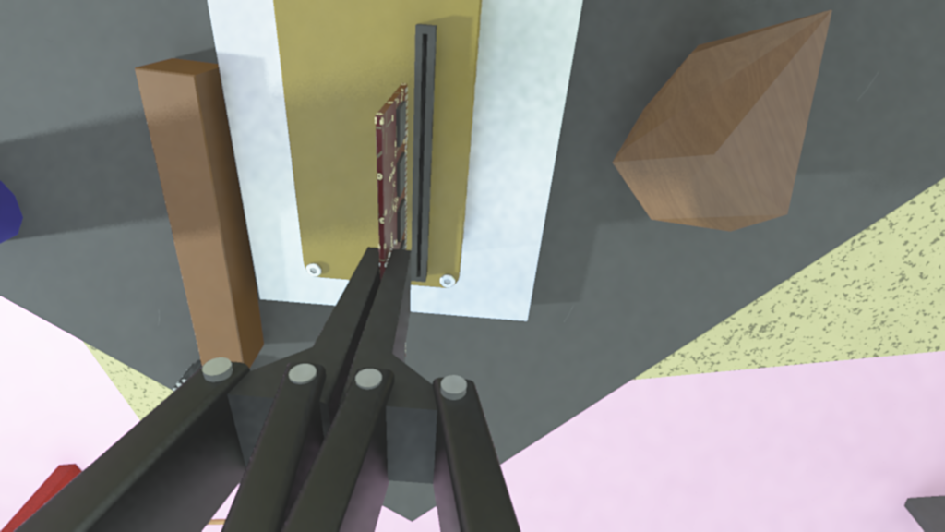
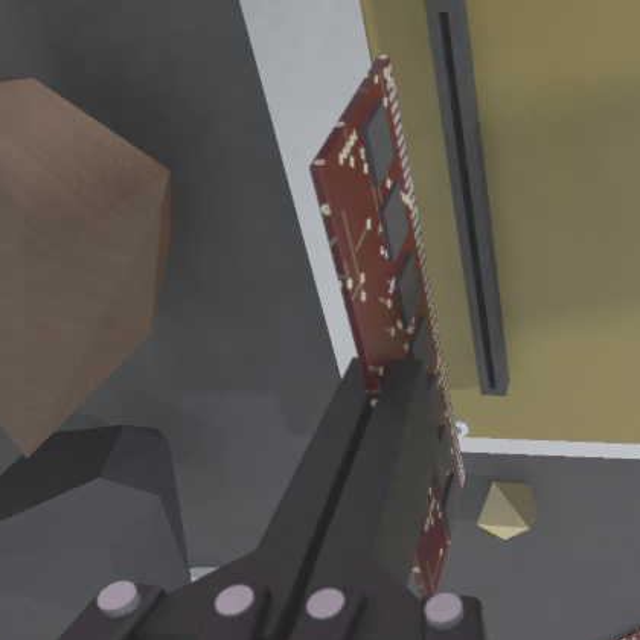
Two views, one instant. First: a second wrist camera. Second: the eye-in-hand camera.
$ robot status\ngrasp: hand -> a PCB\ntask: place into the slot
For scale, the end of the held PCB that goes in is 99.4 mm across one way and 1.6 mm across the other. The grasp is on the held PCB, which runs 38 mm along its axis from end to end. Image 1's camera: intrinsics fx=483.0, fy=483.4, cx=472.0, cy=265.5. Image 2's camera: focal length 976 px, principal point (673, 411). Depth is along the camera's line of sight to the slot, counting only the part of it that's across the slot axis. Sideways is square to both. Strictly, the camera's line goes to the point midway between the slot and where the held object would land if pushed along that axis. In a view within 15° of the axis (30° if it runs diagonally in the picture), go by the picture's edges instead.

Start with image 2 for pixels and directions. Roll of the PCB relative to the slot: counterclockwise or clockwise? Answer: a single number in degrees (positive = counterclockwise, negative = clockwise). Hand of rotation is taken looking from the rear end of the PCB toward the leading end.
0
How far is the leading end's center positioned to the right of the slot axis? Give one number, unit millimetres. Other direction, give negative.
-3.0
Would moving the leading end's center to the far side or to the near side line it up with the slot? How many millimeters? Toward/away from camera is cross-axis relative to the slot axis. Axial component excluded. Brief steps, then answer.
Image 2: leading end at (430, 302), slot at (471, 228)
Image 1: leading end at (404, 239), slot at (421, 171)
Let g be the gap along the axis, d the offset away from image 2's camera, and s the offset to the right in image 2
s ≈ -3.0 mm
In image 2 it looks 16.4 mm out along the axis: 0.57 g + 0.82 d + 0.01 s = 16.4
In image 1 it looks 22.9 mm out along the axis: 0.36 g - 0.93 d - 0.09 s = 22.9
Solving: g = 41.0 mm, d = -8.5 mm
Answer: far side, 8.5 mm
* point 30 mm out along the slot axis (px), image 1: (410, 201)
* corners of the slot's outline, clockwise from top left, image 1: (422, 40), (427, 41), (420, 272), (416, 272)
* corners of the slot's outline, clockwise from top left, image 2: (439, 23), (449, 24), (495, 382), (488, 382)
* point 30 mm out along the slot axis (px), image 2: (445, 305)
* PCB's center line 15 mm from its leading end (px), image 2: (412, 351)
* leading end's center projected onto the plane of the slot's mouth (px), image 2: (468, 194)
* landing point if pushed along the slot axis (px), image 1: (419, 192)
